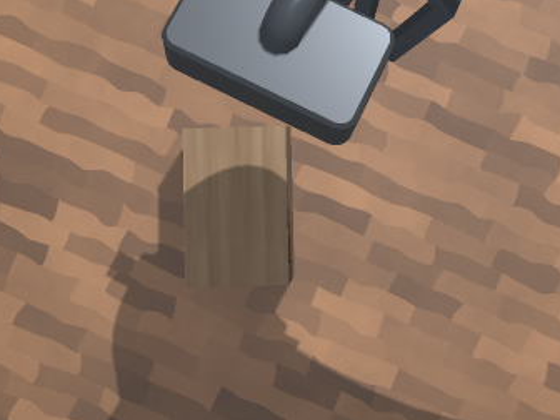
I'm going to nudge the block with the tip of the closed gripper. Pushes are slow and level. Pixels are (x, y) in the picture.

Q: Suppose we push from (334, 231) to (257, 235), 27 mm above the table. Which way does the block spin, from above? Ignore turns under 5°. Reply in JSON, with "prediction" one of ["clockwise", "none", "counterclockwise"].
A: {"prediction": "clockwise"}
